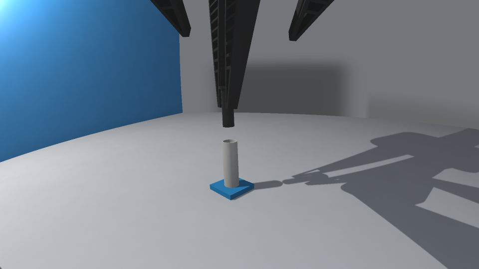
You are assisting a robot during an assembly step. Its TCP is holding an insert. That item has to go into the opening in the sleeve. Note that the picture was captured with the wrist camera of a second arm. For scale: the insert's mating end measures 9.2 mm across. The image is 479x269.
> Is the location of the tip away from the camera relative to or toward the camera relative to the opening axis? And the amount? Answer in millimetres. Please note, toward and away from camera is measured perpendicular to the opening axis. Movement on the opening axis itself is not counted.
Can't tell exactly from this view: somewhere between 10 mm toward and 3 mm away. I'd look again from closer, or from another side.
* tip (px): (228, 126)
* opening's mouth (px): (229, 141)
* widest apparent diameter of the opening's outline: 13 px
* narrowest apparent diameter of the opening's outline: 3 px
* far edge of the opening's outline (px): (229, 139)
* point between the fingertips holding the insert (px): (227, 108)
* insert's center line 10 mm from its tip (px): (228, 113)
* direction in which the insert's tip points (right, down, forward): [0.03, 0.97, 0.24]
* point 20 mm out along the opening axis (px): (228, 116)
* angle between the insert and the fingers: 5 degrees
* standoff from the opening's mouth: 12 mm
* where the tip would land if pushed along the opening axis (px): (229, 141)
